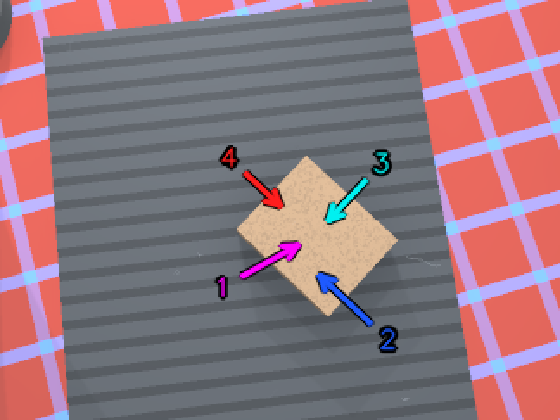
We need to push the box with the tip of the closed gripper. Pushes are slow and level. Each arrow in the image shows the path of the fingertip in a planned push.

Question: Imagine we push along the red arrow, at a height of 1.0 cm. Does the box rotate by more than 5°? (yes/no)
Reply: no
